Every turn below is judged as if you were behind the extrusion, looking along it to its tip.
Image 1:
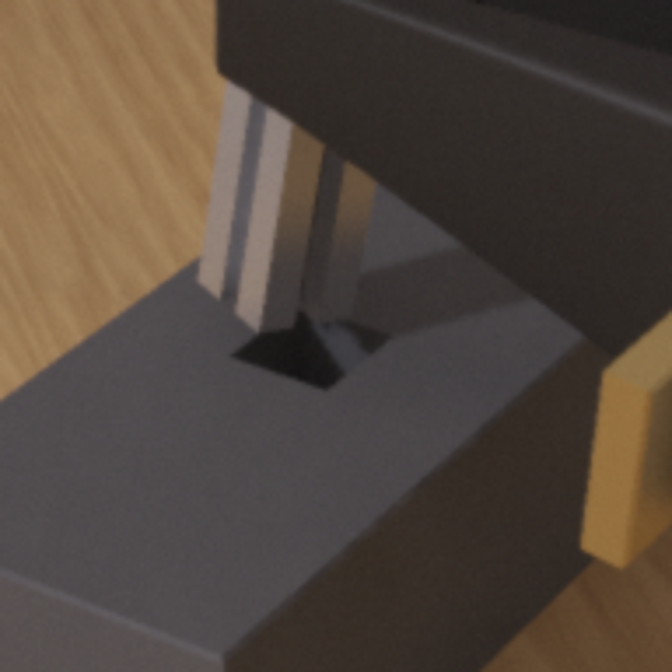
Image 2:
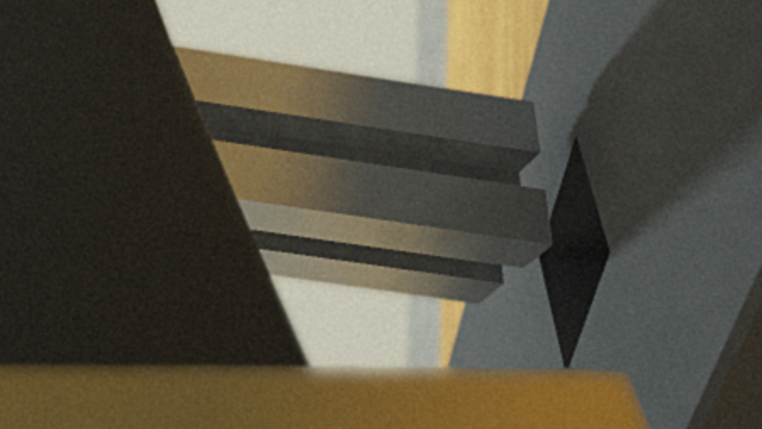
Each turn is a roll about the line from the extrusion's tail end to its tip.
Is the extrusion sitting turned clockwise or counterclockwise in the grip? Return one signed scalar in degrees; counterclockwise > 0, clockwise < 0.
-20.7
